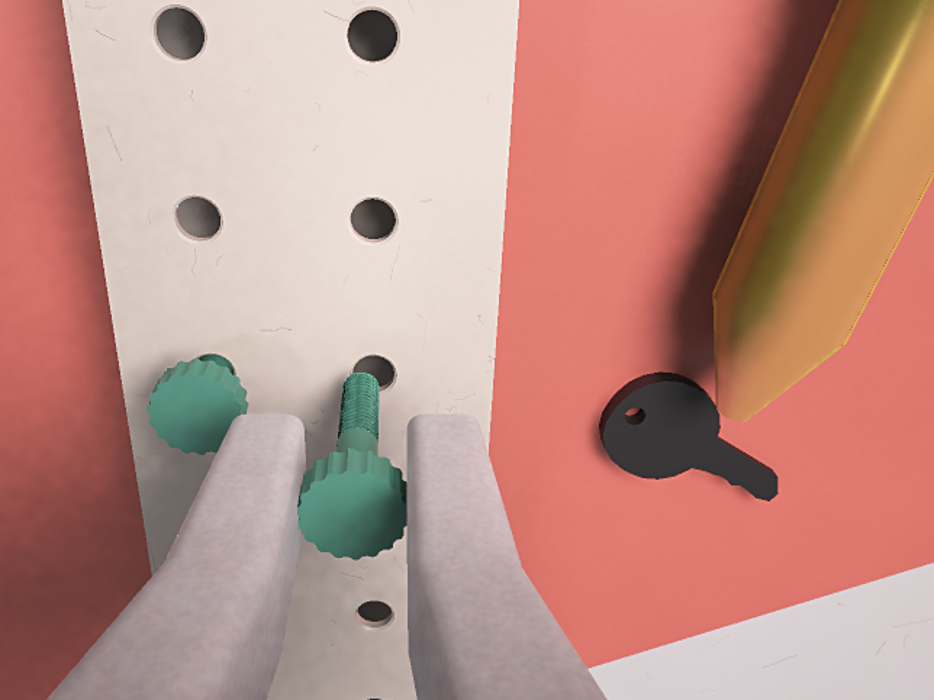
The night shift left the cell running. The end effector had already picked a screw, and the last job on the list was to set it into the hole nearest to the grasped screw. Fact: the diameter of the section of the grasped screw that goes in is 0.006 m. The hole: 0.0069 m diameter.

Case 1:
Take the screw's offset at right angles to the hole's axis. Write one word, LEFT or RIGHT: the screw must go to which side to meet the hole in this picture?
RIGHT
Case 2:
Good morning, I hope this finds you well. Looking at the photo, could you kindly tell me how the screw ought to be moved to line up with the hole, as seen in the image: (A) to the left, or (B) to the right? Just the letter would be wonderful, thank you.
B
